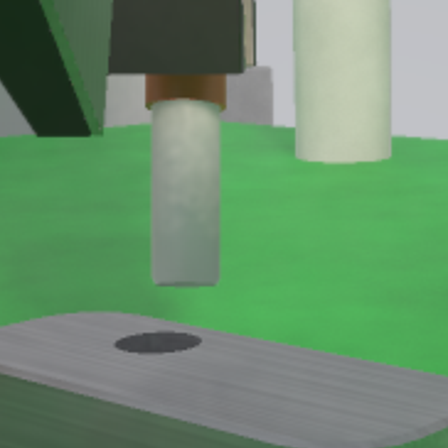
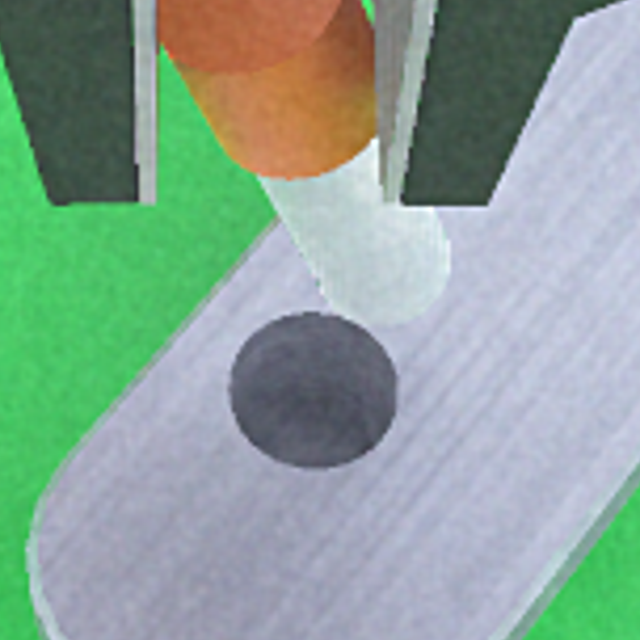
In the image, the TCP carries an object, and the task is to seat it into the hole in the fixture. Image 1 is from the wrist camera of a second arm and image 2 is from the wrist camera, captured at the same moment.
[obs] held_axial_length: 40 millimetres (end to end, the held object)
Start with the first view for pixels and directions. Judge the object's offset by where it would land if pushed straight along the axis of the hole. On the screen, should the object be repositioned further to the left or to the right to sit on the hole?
It should be repositioned further to the left.
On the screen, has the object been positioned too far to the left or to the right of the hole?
It has been positioned too far to the right.
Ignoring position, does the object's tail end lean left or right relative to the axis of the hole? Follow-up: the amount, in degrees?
2 degrees right
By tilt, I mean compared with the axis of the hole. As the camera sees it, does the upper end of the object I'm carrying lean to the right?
Yes
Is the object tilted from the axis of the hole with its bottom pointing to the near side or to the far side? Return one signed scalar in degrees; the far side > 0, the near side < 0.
-17
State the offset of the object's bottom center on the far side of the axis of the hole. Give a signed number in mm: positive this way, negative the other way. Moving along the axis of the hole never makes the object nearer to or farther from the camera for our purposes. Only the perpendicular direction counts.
-5.8
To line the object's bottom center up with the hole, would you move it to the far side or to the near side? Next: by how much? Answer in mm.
5.8 mm to the far side
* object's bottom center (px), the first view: [186, 284]
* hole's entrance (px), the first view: [158, 342]
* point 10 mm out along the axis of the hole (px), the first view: [155, 278]
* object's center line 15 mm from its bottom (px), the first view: [186, 183]
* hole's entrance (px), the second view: [313, 389]
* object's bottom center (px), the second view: [387, 270]
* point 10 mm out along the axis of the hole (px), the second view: [321, 336]
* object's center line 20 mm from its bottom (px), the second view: [324, 144]
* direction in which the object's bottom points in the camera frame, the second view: [0.29, 0.32, 0.90]
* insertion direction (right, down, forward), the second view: [0.00, 0.33, 0.94]
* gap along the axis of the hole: 10.1 mm
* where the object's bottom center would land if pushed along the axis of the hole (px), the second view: [376, 327]
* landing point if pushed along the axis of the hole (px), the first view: [189, 350]
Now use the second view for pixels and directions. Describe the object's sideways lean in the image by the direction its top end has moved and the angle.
Left, 17°
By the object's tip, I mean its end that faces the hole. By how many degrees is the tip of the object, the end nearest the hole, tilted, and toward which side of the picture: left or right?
17° to the right
